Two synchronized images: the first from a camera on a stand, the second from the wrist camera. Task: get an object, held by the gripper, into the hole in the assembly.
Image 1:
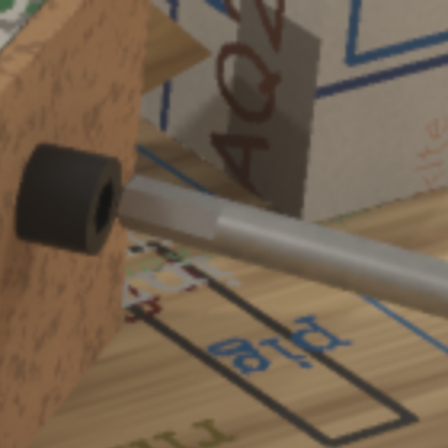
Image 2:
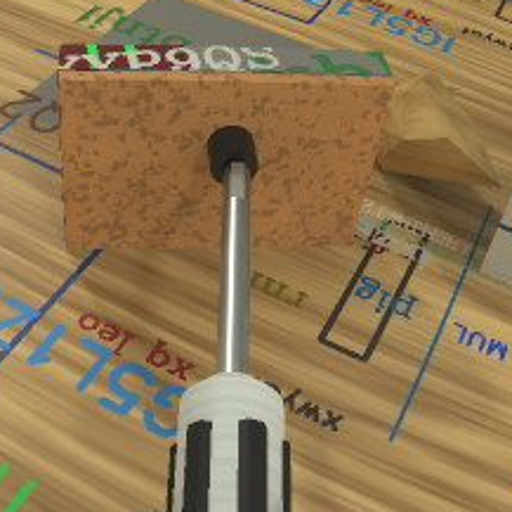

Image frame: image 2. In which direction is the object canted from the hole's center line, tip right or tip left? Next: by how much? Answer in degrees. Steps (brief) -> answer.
Tip at (237, 170)
50 mm back along its center line: (231, 397)
If it were straight, that would be at (275, 398)
The difference has a component of 42.6 px left
At about 6.91 px/mm, that's 42.6 / 6.91 = 6.2 mm
Its rear end leans asin(6.2 / 50) = 7° that way, so its tip points right
Answer: Right, 7°

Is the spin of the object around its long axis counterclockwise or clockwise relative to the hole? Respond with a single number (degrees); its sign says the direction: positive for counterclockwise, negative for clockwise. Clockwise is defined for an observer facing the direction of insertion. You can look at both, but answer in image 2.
3

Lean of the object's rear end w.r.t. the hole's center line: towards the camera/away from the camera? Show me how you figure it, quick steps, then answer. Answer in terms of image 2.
If it were straight, the object would be seen about 42° from end-on
It's seen about 41° from end-on
Its rear end leans 42 - 41 = 1° towards the camera, so its tip points away from the camera
Answer: Towards

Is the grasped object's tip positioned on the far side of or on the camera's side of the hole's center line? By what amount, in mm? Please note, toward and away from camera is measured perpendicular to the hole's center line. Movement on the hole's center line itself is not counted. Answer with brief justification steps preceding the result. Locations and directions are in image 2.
Image 2: tip at (237, 170), hole at (234, 167)
Image 1: tip at (126, 200), hole at (104, 207)
Let g be the gap along the axis, d the offset away from image 2's camera, and s the offset to the right in image 2
s ≈ 0.4 mm
In image 2 it looks 0.6 mm out along the axis: 0.67 g + 0.75 d = 0.6
In image 1 it looks 1.8 mm out along the axis: 0.96 g + 0.18 d + 0.2 s = 1.8
Solving: g = 2.0 mm, d = -1.0 mm
Answer: Camera's side, 1.0 mm
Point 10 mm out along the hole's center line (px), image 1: (209, 229)
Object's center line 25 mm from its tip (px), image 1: (378, 271)
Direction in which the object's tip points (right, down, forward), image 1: [-0.82, -0.31, 0.48]
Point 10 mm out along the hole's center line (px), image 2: (240, 204)
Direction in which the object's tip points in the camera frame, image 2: [0.02, -0.65, 0.76]
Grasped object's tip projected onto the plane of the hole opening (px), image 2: (236, 163)
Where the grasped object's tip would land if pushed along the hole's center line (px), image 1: (106, 196)
